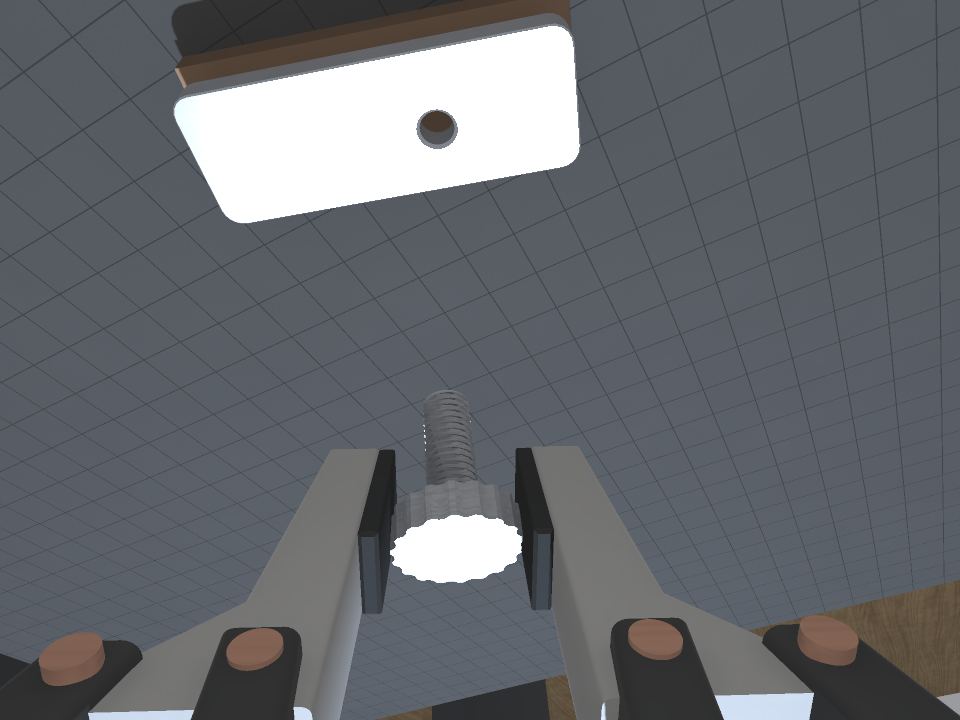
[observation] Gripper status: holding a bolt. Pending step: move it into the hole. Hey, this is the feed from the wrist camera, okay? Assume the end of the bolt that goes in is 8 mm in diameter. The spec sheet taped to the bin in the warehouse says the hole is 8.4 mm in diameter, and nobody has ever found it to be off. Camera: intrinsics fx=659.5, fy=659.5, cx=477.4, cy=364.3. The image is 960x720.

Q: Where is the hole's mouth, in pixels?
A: (437, 129)
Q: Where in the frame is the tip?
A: (445, 404)
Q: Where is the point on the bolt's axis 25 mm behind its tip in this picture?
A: (456, 533)
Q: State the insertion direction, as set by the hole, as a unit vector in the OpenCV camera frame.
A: [-0.05, -0.71, 0.71]
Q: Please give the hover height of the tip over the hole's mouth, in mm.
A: 77.0 mm
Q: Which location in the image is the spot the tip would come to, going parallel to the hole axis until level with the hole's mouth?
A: (440, 176)
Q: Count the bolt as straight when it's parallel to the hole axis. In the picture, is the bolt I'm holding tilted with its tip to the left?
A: Yes
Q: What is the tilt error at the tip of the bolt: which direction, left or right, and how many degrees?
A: Left, 3°
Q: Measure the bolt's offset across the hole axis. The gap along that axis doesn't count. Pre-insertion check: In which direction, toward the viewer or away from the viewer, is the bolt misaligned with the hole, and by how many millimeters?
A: Away from the viewer, 12.5 mm
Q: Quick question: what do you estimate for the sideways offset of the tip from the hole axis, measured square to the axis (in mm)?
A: 12.5 mm
